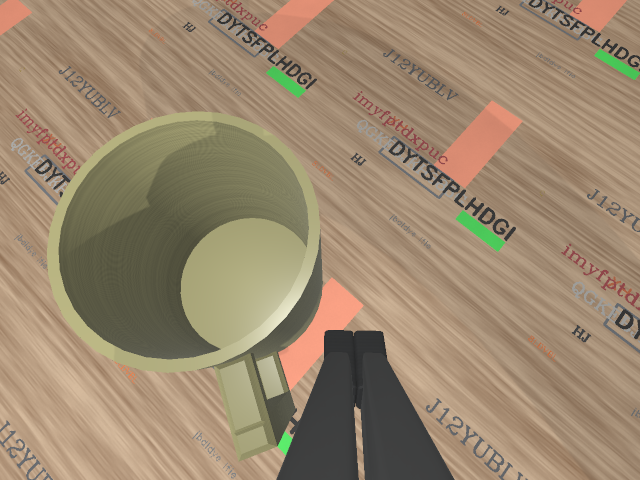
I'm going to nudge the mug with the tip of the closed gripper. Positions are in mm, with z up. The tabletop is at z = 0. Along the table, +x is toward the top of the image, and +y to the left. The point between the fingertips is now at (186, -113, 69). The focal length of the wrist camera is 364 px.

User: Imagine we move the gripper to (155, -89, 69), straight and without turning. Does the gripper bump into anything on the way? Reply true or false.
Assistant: true

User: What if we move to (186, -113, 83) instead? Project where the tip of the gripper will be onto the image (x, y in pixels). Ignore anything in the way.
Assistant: (356, 340)

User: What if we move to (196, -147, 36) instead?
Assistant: (421, 319)

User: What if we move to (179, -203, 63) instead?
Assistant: (593, 361)

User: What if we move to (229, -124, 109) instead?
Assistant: (397, 186)

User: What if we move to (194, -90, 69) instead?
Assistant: (291, 317)

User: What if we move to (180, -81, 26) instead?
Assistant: (280, 356)

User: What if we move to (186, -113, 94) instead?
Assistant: (358, 341)

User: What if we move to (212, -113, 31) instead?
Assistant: (346, 286)
